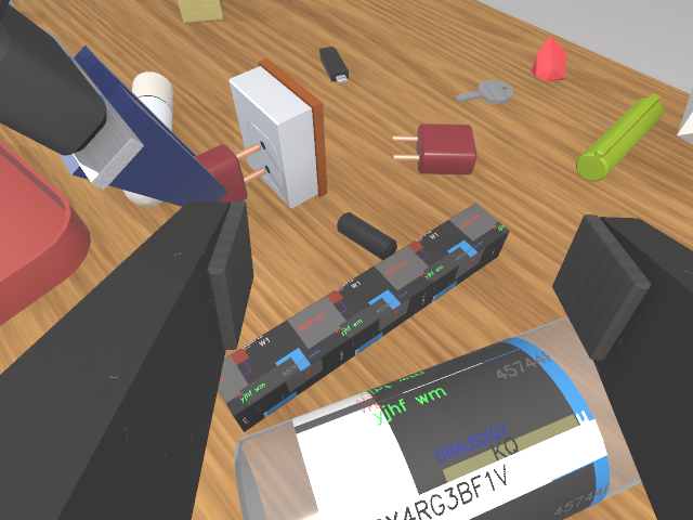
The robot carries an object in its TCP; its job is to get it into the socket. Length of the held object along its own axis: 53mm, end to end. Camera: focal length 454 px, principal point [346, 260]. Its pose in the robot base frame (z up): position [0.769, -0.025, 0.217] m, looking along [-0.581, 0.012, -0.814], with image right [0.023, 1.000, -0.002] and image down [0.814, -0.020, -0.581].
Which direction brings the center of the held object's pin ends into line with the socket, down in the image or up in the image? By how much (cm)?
down, 0.04 cm
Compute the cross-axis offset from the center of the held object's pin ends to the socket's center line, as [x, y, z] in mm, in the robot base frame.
[0.1, 0.1, -0.4]
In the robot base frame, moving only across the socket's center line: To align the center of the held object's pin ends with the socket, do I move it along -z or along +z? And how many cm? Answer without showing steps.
-z, 0.04 cm
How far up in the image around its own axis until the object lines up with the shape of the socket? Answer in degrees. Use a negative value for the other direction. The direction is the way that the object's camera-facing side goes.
0
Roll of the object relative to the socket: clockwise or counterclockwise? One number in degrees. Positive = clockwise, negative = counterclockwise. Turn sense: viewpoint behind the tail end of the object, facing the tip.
0
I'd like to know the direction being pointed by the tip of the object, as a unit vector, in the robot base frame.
[-0.60, 0.80, 0.00]
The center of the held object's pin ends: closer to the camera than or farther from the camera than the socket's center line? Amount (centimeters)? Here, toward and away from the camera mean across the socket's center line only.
closer, 0.02 cm
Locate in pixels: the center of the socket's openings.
[265, 157]
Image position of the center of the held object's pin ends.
[261, 158]
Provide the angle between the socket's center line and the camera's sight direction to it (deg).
71°
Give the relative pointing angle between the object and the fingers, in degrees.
62°
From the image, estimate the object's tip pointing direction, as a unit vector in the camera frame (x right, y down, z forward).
[0.78, -0.51, 0.36]
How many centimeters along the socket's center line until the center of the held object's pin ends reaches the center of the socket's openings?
0.23 cm
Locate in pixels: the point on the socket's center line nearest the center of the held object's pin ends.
[262, 159]
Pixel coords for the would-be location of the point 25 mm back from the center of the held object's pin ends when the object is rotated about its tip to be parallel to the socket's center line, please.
[225, 177]
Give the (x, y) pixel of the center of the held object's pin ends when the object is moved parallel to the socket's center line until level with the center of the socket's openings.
[265, 157]
